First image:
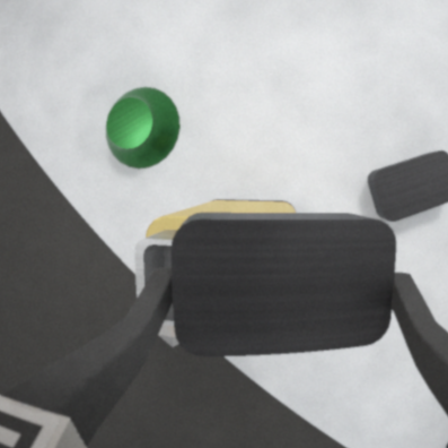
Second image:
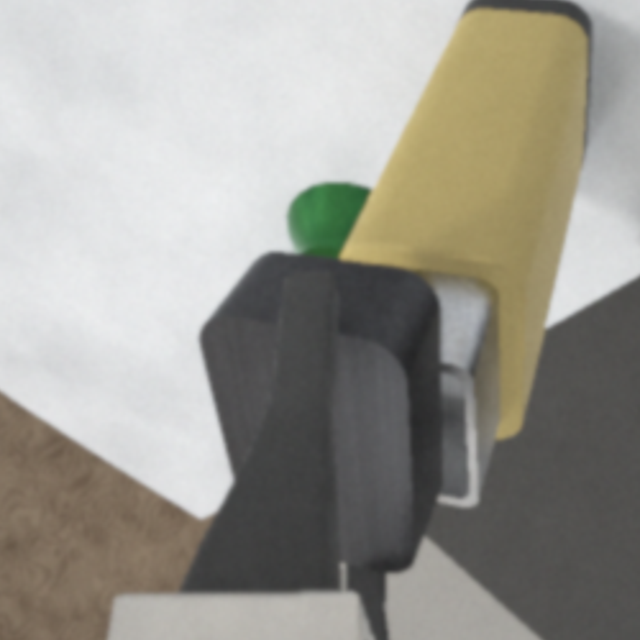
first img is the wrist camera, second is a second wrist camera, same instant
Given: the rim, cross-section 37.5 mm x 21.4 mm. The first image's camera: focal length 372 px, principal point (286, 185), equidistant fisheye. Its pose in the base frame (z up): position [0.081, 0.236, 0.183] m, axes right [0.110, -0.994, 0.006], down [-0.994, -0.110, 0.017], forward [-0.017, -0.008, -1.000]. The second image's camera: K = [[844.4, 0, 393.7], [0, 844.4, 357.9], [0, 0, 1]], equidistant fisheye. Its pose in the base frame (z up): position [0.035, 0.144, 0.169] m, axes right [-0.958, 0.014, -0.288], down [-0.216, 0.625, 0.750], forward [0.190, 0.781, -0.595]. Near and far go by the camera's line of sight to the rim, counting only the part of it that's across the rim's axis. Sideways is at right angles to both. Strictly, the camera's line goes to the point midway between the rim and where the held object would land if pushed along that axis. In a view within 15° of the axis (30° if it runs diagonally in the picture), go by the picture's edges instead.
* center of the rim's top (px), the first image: (210, 287)
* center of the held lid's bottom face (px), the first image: (276, 271)
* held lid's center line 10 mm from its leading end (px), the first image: (285, 284)
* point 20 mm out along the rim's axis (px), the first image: (190, 317)
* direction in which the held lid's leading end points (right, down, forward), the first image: [-0.19, -0.02, 0.98]
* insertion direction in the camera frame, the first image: [-0.01, -0.02, 1.00]
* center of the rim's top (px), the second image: (407, 434)
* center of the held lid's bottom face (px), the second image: (351, 386)
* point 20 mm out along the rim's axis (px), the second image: (366, 549)
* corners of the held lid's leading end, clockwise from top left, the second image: (244, 244), (441, 271), (443, 506), (286, 471)
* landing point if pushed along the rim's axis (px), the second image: (360, 364)
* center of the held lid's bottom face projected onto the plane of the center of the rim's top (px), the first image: (277, 267)
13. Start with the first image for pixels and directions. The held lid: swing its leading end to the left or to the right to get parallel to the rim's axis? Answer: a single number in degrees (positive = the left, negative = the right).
-10
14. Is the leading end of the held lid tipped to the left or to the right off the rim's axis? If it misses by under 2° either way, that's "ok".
left
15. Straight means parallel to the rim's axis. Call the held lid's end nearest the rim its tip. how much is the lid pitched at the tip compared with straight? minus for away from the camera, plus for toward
-4°
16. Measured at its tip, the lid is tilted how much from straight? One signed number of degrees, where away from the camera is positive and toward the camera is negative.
+4°
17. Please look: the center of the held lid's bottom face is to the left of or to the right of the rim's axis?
right
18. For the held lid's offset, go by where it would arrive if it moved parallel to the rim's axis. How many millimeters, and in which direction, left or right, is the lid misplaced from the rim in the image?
12.2 mm, right
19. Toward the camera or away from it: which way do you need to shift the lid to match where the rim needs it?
Away
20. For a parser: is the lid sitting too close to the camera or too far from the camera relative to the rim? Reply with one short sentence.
It is too close to the camera.
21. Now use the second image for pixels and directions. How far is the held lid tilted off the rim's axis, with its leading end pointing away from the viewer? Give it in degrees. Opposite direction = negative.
10
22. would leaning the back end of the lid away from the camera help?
yes
